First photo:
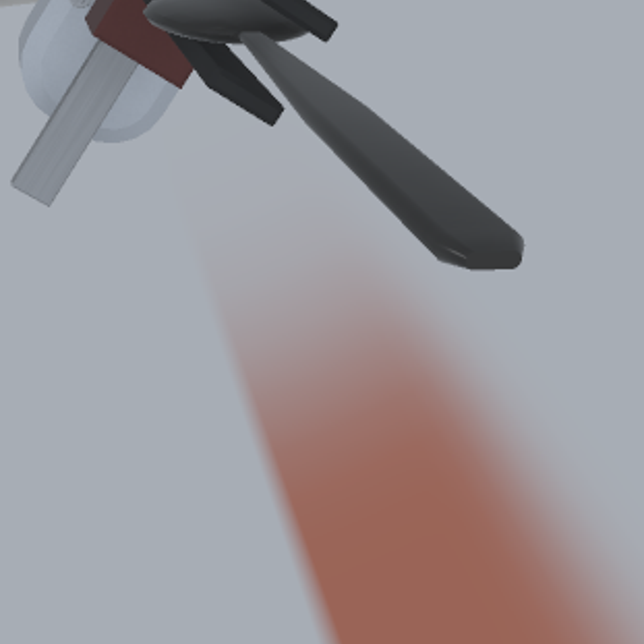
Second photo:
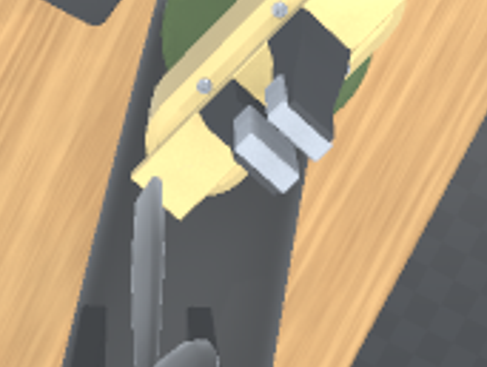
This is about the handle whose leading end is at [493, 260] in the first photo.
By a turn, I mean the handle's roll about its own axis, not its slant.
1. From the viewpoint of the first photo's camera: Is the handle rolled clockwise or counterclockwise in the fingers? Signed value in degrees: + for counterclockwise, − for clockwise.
32
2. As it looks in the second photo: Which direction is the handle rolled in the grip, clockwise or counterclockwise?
clockwise
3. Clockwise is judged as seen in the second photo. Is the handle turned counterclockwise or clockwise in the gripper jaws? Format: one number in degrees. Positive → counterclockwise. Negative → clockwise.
-32
